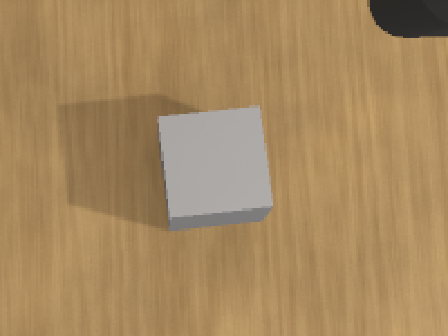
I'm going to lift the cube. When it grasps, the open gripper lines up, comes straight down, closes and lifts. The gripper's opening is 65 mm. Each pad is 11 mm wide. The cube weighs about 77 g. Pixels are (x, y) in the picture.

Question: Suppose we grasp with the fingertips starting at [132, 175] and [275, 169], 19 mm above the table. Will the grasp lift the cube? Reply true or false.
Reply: true
